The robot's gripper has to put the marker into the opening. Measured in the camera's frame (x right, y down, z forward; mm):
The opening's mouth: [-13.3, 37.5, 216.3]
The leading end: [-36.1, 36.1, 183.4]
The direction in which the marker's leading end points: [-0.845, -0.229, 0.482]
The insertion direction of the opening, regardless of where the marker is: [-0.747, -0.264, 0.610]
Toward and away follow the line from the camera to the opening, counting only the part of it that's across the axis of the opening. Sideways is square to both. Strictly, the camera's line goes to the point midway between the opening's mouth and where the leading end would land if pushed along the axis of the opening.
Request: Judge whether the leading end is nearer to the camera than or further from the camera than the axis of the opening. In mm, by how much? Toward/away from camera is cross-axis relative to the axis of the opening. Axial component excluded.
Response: 36.3 mm nearer

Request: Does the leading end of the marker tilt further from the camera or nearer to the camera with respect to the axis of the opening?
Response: nearer

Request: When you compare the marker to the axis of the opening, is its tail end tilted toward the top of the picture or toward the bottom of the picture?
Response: up

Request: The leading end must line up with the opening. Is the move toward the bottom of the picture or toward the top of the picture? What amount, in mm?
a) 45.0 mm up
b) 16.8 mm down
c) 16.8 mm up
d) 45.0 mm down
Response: c
